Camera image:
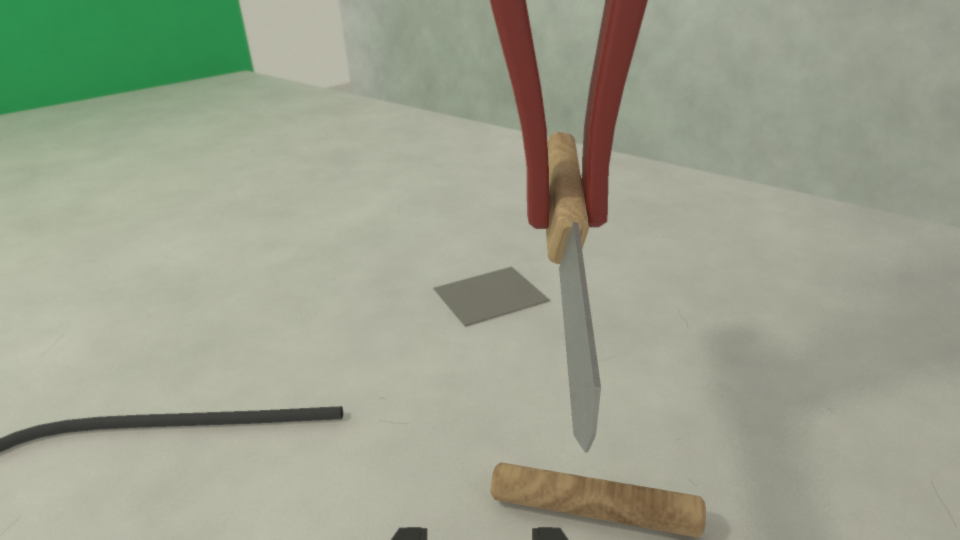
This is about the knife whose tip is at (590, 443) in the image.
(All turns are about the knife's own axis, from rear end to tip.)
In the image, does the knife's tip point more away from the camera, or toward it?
toward

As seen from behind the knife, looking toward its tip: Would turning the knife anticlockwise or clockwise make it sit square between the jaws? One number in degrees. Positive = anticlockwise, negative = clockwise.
-12
